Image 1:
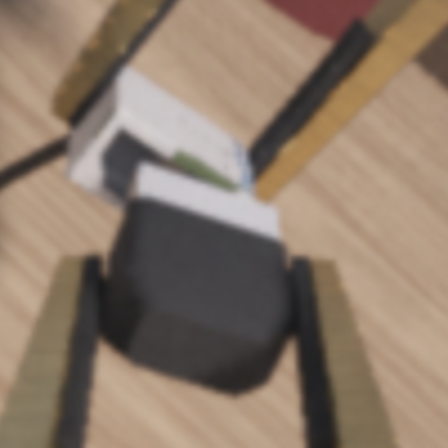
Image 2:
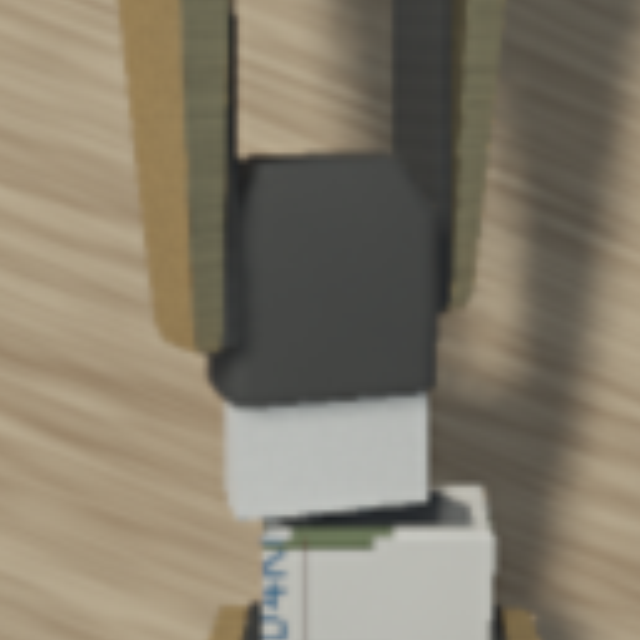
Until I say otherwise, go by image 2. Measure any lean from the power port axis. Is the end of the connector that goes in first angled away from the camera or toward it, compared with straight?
toward
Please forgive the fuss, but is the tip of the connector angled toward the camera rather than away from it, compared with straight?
Yes
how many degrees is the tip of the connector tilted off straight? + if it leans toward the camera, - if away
+5°
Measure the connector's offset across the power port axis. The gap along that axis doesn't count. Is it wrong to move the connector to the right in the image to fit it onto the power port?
No
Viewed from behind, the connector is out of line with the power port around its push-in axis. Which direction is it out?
Counterclockwise
